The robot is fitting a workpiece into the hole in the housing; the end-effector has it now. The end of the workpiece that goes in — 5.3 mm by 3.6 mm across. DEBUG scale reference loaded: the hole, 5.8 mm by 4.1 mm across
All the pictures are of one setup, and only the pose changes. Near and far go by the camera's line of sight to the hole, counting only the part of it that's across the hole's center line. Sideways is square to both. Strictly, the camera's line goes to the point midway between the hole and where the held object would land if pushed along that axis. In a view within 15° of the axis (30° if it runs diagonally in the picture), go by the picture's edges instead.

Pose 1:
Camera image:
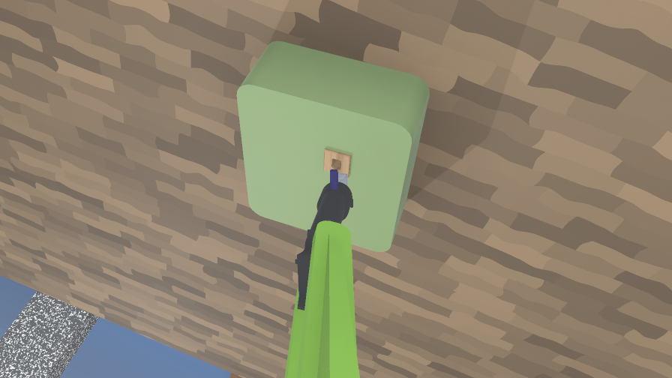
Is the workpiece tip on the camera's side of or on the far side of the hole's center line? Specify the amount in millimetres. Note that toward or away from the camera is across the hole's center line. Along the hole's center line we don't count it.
9.2 mm to the camera's side
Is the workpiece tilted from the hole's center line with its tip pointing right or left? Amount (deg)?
1° left
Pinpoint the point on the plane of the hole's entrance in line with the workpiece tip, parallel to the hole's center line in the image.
(353, 155)

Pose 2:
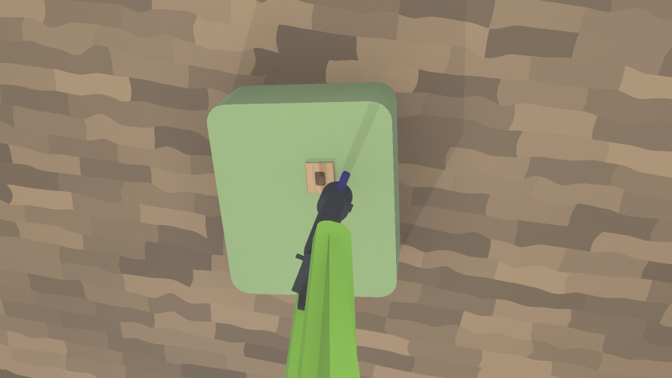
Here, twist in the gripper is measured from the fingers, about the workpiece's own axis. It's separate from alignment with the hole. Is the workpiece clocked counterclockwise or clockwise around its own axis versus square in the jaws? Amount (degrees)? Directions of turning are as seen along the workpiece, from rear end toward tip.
4° clockwise
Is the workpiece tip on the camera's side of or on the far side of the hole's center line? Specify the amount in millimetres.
3.8 mm to the camera's side
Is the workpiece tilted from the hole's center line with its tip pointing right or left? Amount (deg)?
0°
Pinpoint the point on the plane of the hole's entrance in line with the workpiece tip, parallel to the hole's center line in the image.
(343, 178)
